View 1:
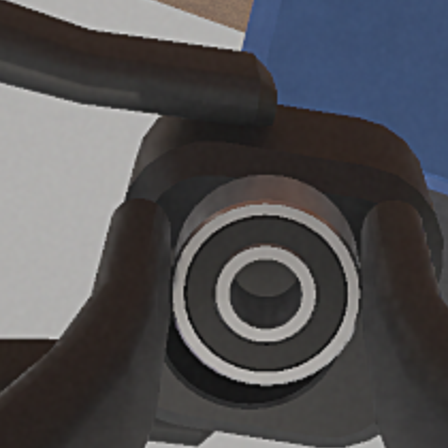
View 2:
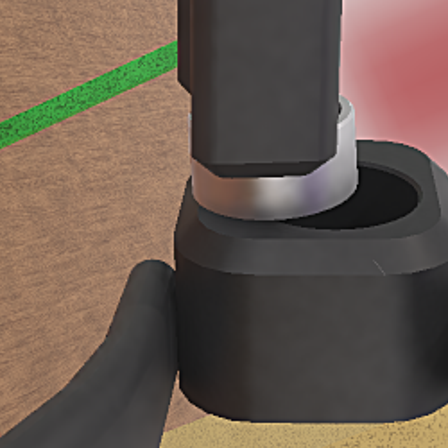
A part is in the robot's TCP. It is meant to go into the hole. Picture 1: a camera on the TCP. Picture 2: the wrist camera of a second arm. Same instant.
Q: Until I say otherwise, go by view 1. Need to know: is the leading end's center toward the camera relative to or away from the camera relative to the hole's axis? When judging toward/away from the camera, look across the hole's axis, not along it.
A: Toward

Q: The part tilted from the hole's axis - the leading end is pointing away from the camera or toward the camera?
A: Away

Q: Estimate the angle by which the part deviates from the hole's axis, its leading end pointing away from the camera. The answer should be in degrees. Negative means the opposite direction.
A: 3
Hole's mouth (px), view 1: [248, 320]
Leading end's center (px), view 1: [266, 263]
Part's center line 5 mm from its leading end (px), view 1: [265, 282]
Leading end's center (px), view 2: [275, 184]
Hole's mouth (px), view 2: [334, 192]
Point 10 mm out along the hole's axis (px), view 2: [334, 96]
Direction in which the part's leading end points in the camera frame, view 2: [0.05, 0.96, 0.29]
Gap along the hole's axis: 1 mm
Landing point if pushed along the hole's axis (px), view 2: [275, 189]
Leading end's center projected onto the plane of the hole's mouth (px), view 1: [266, 261]
